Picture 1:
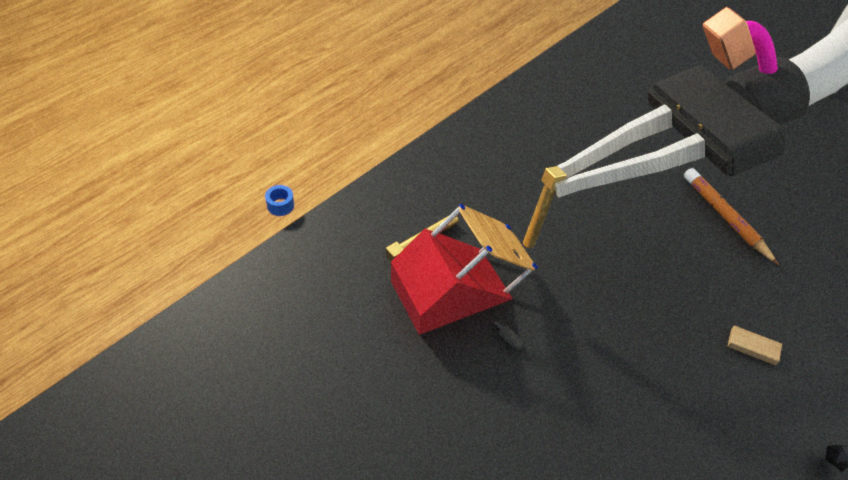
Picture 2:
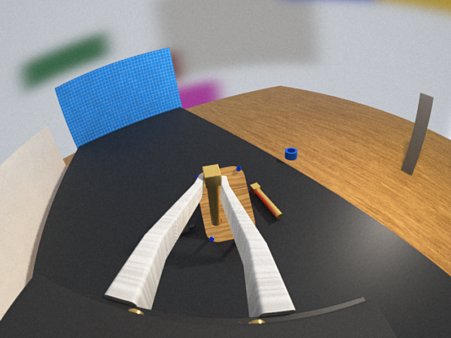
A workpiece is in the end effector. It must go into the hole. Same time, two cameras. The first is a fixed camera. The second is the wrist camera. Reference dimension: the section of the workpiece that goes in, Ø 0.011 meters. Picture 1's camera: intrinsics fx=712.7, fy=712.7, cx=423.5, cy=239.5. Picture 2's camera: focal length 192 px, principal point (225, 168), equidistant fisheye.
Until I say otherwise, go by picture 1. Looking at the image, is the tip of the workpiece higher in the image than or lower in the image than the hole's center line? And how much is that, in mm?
0.3 mm lower

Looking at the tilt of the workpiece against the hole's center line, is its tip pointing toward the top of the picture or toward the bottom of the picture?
Down

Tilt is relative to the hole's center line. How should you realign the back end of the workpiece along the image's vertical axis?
Tilt it down

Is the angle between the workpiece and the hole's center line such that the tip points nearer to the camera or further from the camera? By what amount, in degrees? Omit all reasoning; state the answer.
27° further

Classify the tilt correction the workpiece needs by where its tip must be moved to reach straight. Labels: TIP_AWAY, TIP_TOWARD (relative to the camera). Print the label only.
TIP_TOWARD

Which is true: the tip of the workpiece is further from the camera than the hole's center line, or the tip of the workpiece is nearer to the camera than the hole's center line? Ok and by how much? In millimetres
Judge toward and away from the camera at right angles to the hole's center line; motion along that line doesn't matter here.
0.3 mm further
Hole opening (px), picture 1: (517, 253)
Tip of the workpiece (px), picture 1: (528, 243)
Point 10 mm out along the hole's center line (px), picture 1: (525, 246)
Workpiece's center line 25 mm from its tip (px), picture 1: (536, 223)
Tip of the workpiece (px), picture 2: (215, 221)
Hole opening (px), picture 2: (216, 220)
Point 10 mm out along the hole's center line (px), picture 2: (216, 221)
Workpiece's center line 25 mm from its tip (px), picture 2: (214, 210)
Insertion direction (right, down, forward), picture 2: [-0.01, 0.21, 0.98]
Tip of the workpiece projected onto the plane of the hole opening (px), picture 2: (216, 221)
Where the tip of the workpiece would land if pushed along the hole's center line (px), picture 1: (517, 254)
